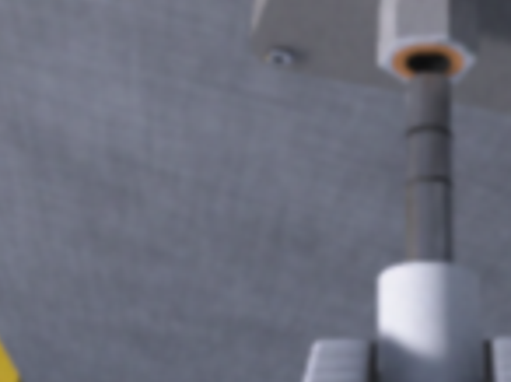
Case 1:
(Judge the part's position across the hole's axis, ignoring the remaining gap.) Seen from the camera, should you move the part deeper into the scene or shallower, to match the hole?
Shallower
